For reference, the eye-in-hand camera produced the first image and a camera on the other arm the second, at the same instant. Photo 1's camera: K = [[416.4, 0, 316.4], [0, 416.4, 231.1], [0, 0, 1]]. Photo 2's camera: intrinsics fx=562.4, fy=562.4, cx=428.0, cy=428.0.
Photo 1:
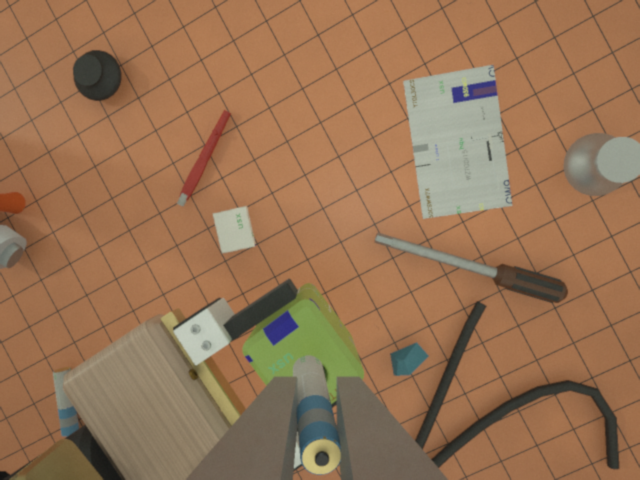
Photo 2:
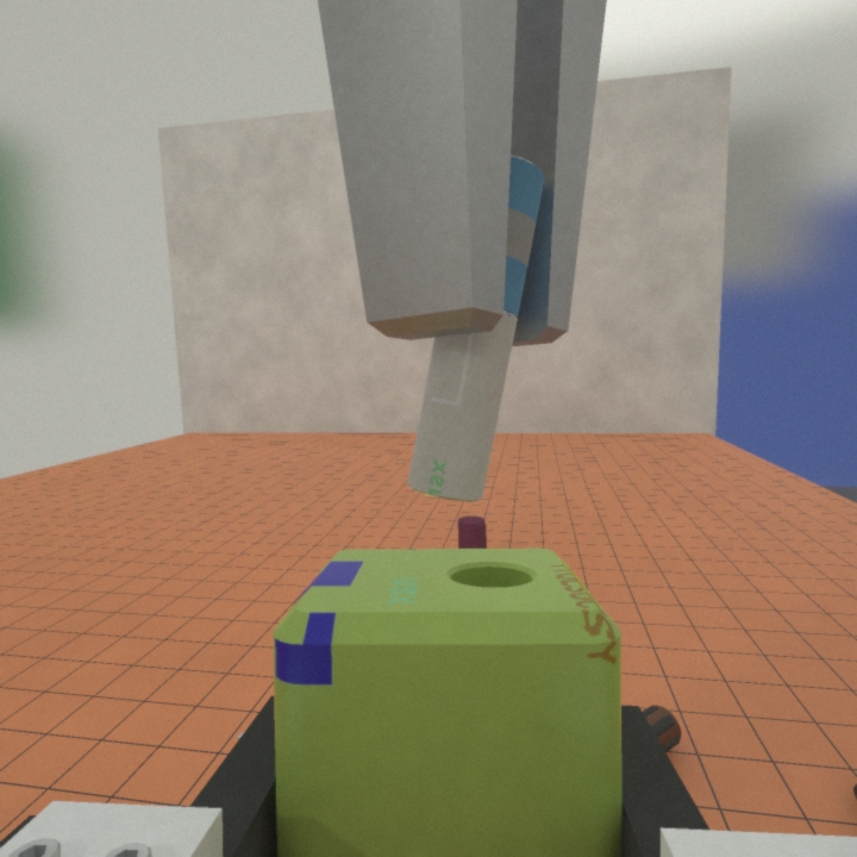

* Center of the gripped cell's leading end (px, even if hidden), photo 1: (307, 369)
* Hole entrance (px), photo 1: (313, 376)
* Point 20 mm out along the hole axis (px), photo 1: (313, 397)
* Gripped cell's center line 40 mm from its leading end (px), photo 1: (319, 446)
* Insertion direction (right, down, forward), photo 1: [0.00, 0.01, 1.00]
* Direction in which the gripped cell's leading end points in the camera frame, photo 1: [-0.10, -0.16, 0.98]
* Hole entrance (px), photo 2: (491, 573)
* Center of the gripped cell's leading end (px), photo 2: (444, 493)
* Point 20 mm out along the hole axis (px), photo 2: (489, 424)
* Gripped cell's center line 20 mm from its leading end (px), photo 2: (471, 349)
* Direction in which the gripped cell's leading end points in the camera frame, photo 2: [-0.18, 0.98, 0.06]
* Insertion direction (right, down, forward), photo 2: [0.01, 1.00, 0.03]
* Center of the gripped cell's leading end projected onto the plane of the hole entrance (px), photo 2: (445, 569)
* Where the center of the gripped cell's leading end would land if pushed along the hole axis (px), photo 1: (308, 360)
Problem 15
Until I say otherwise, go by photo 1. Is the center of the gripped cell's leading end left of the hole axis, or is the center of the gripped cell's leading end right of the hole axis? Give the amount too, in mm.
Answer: Left, 2.2 mm
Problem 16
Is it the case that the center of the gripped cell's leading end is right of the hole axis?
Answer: No
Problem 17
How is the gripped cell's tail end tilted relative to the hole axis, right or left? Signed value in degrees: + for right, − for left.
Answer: 6
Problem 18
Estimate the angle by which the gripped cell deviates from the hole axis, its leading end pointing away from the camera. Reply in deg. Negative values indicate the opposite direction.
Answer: -10
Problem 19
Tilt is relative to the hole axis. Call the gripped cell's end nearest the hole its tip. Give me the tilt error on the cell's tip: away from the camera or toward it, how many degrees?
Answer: Toward the camera, 10°
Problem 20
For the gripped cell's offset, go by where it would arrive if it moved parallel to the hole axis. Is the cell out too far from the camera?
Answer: No
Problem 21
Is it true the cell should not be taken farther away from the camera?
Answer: No
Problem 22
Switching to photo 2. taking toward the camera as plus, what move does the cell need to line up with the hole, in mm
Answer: +1.9 mm
